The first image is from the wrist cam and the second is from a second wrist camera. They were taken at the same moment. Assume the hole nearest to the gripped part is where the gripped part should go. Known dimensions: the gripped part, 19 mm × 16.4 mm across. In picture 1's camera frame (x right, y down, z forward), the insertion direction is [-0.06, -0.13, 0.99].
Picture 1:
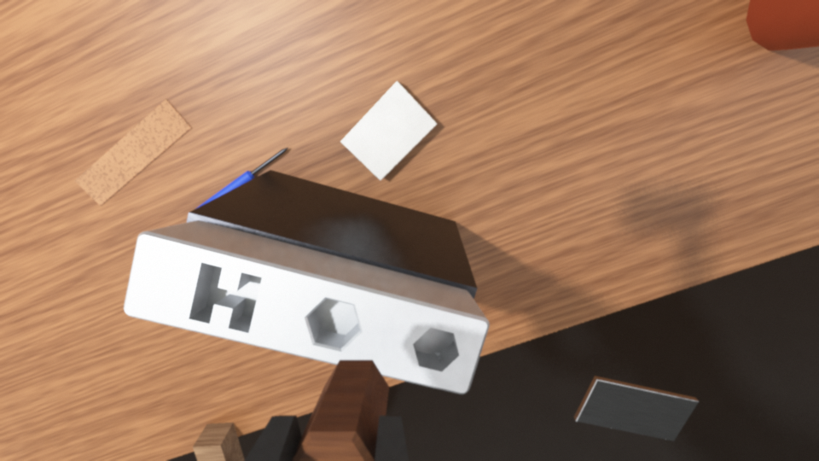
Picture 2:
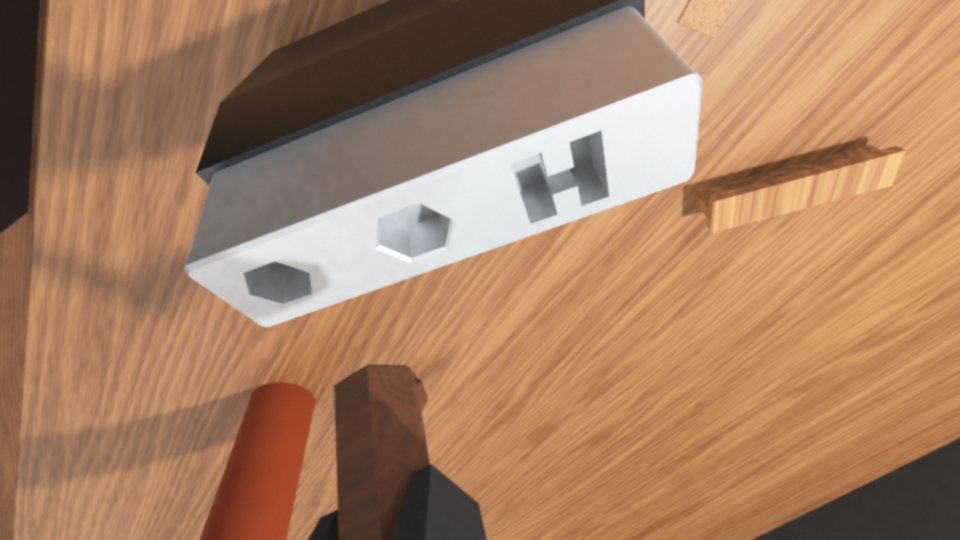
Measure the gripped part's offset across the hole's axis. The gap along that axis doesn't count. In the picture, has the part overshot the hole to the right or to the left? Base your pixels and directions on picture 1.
It has overshot to the right.
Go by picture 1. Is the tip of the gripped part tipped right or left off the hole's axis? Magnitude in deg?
right, 3°
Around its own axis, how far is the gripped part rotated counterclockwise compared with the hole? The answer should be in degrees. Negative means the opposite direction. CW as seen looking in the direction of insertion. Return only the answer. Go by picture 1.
16
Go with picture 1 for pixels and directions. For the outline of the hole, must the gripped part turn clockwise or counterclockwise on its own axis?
clockwise
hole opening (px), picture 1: x=333, y=324
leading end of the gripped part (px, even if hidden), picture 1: x=357, y=384
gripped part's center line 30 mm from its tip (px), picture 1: x=337, y=455
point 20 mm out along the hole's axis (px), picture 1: x=324, y=346
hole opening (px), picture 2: x=415, y=234
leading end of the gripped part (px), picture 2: x=377, y=381
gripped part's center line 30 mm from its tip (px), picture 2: x=391, y=528
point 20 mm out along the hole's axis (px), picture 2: x=421, y=292
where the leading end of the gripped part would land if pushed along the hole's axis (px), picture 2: x=372, y=251
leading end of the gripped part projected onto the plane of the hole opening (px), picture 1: x=365, y=331
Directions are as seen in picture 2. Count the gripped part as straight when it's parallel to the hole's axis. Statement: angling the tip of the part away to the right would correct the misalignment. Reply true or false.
true
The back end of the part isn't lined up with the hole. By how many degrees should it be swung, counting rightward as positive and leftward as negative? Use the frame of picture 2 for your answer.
-3°
